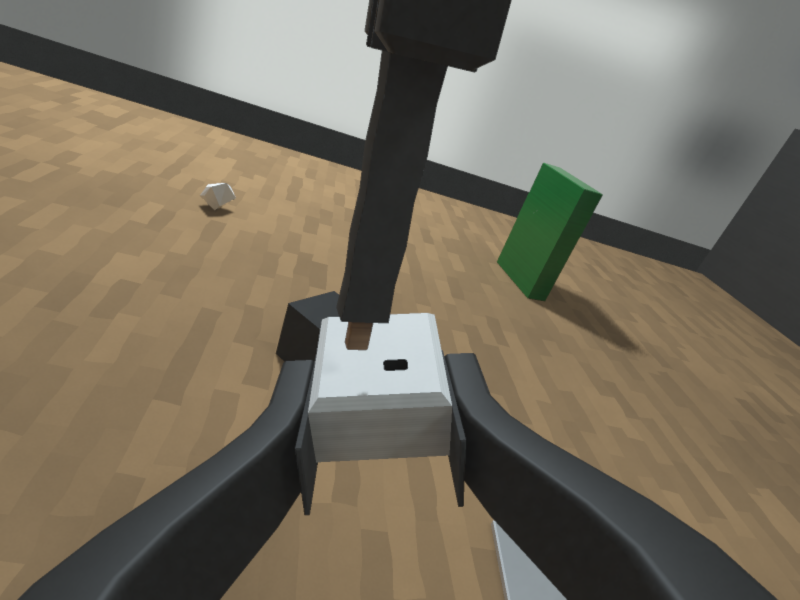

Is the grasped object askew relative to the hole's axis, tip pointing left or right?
left

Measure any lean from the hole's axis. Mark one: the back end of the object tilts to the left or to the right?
right

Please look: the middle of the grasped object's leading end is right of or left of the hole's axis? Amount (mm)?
7.6 mm left

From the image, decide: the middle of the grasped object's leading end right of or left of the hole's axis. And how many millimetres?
7.6 mm left

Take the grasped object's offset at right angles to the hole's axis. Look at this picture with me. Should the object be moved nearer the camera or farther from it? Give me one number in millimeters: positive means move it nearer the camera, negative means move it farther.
-1.9 mm

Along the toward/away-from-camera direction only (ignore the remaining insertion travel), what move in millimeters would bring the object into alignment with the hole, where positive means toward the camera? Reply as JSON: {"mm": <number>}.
{"mm": -1.9}

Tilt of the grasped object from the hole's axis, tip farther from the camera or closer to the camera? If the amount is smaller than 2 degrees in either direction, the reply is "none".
closer

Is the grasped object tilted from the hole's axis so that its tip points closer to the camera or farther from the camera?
closer

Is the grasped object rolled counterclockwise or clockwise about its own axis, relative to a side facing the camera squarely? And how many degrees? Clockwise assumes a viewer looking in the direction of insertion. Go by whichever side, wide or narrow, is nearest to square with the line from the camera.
18 degrees counterclockwise
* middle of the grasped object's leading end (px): (356, 346)
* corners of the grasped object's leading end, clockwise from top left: (343, 341), (365, 342), (368, 350), (346, 350)
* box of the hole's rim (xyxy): [383, 359, 408, 370]
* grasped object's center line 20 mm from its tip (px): (375, 251)
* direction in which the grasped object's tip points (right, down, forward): [-0.21, 0.87, 0.45]
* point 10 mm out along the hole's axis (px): (394, 325)
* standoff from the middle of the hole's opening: 6.9 mm
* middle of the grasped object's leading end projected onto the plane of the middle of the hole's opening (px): (358, 373)
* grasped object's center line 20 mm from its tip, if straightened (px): (348, 253)
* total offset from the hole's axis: 7.9 mm
